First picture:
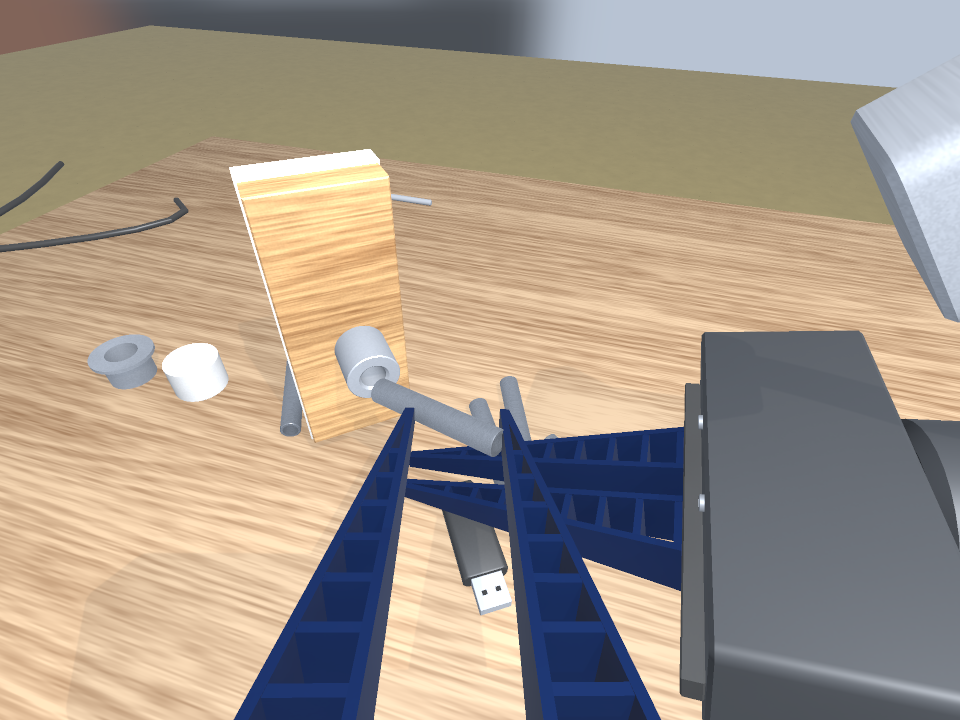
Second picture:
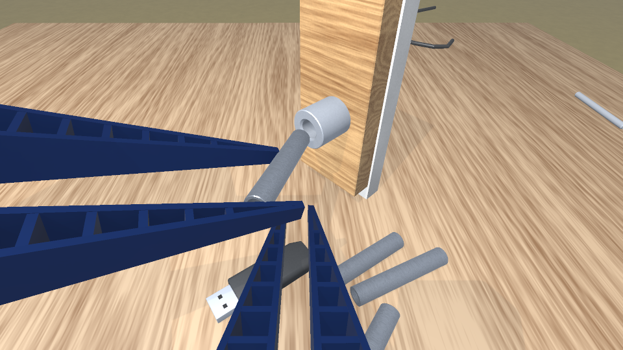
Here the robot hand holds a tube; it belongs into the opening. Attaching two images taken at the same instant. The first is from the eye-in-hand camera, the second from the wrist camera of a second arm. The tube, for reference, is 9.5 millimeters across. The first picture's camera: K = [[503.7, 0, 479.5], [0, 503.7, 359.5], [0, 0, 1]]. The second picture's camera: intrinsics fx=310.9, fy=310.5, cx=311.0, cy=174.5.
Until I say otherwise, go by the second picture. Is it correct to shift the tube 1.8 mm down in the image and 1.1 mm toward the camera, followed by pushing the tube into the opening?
No. That move goes the wrong way. Tilt the tube's back end 14° up in the image and 27° away from the camera, pivoting on its leading end. Shift the tube 1.8 mm up in the image and 1.1 mm toward the camera. Then guide it straight in.
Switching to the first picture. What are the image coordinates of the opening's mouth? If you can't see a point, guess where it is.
x=374, y=378
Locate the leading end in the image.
x=380, y=390
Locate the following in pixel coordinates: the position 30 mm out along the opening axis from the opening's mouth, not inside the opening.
x=399, y=433
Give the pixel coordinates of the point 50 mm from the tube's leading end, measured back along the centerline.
x=490, y=440
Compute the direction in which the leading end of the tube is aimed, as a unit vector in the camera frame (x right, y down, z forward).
[-0.82, -0.29, 0.50]
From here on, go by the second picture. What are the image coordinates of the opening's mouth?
x=307, y=130
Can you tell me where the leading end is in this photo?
x=300, y=138
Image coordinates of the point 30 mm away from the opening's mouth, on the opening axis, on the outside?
x=258, y=156
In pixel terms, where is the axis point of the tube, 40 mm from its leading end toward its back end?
x=269, y=185
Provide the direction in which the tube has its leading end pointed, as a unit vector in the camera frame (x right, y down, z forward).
[0.27, -0.55, 0.79]
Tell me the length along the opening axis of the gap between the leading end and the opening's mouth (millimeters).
5.3 mm
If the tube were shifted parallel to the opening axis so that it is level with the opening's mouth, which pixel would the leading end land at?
x=308, y=133
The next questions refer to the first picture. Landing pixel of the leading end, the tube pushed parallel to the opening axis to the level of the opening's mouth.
x=376, y=381
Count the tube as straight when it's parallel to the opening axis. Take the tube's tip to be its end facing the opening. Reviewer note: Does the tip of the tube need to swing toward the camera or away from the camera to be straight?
The tip needs to swing 2° toward the camera.
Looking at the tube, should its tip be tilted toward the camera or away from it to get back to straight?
toward
